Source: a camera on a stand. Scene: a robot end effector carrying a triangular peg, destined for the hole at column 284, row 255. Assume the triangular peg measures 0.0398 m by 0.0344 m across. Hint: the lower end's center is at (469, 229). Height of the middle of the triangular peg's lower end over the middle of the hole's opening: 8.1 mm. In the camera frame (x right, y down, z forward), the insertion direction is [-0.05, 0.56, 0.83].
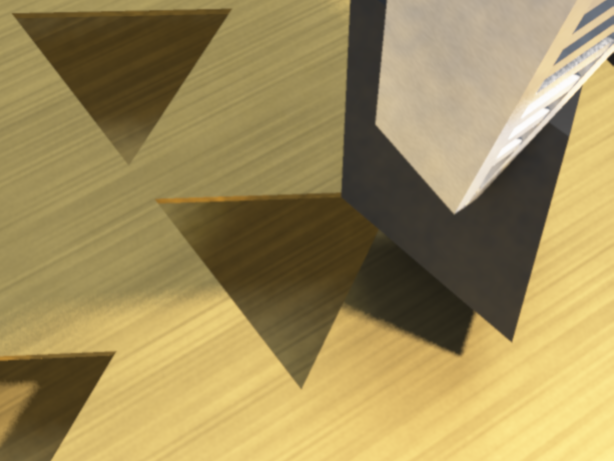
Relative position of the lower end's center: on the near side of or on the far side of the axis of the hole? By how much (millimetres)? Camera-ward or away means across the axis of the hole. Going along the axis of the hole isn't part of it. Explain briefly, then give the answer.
Lower end at (469, 229), hole at (284, 255)
Gap along the axis ≈ 8.1 mm
Pushed straight in, it lands at (459, 254)
Its miss has a component of 51.9 px to the far side
Scale that way ≈ 4.75 px/mm
Offset = 51.9 / 4.75 = 10.9 mm
Final answer: Far side, 10.9 mm
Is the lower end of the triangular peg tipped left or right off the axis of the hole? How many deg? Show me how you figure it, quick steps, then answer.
Lower end at (469, 229)
10 mm back along its center line: (476, 193)
If it were straight, that would be at (483, 196)
The difference has a component of 7.5 px left
At about 6.2 px/mm, that's 7.5 / 6.2 = 1.2 mm
Its top leans asin(1.2 / 10) = 7° that way, so its lower end points right
Final answer: Right, 7 degrees
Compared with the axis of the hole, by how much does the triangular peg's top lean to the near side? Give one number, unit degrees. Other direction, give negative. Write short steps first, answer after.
If it were straight, the triangular peg would be seen about 36° from end-on
It's seen about 37° from end-on
Its top leans 37 - 36 = 1° to the far side, so its lower end points to the near side
Final answer: -1
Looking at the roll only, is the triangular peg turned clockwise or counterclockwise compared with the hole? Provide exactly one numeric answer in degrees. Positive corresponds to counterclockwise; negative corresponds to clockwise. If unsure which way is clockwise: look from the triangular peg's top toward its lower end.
5
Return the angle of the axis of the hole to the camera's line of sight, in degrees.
32 degrees
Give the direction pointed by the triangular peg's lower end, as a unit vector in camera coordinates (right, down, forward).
[0.06, 0.61, 0.79]
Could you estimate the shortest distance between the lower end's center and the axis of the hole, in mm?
31.1 mm
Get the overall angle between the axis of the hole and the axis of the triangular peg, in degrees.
7 degrees
